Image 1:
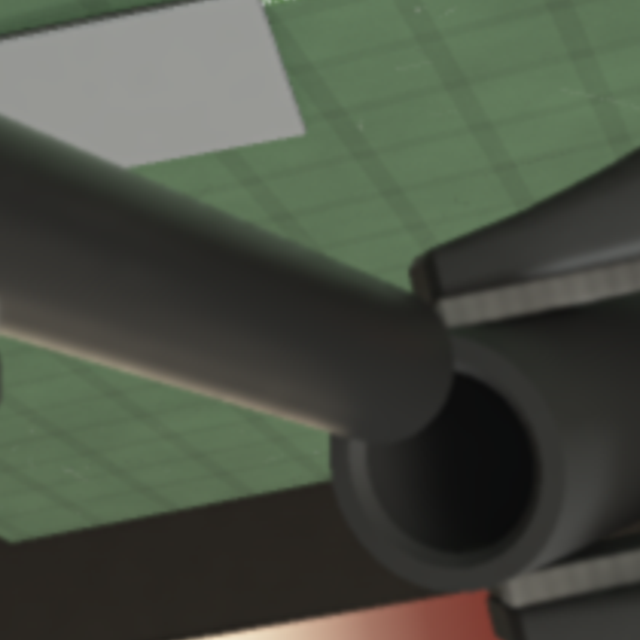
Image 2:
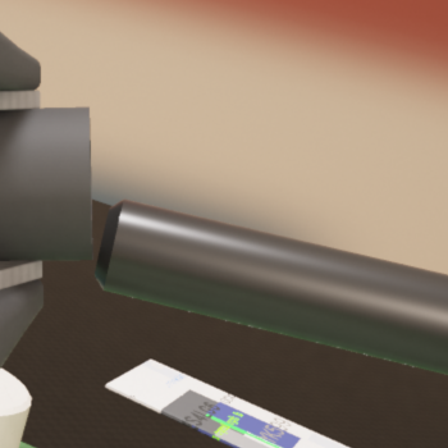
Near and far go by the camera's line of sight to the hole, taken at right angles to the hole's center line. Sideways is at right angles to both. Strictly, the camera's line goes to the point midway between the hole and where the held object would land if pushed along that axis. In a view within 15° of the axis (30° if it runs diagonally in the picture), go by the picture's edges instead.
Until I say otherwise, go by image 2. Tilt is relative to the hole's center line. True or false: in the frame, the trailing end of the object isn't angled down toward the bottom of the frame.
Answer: False

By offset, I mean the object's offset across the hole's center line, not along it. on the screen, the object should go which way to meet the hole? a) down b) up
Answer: b

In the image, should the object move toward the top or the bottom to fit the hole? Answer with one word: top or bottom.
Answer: top

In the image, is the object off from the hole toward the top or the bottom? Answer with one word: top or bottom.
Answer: bottom

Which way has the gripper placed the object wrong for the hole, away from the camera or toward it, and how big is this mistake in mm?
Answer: Away from the camera, 2.6 mm.

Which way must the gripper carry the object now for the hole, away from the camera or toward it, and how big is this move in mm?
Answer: Toward the camera, 2.6 mm.

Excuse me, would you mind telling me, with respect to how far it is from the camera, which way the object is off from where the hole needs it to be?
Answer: Too far from the camera
